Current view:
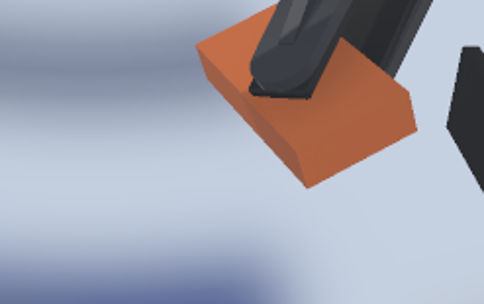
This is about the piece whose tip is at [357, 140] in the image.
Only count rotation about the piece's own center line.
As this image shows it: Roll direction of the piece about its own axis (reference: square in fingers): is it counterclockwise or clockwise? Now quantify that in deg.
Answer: clockwise, 15.5°
